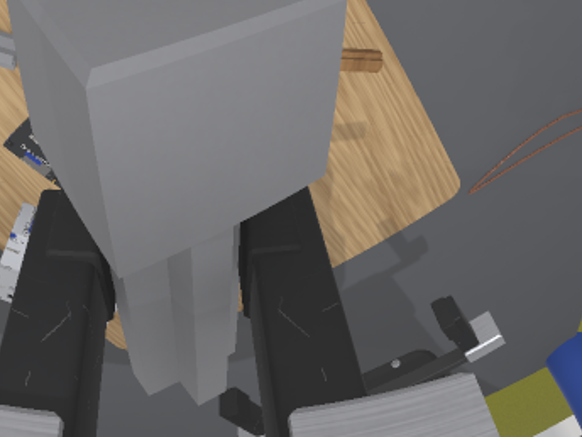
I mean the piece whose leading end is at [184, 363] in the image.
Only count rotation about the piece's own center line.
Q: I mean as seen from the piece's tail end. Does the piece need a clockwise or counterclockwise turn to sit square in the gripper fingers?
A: Clockwise
